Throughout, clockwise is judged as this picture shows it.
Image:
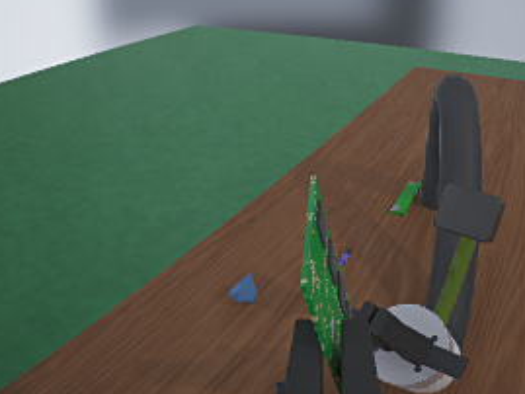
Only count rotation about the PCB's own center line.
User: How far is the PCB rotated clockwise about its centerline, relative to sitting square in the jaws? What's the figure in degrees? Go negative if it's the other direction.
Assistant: -13
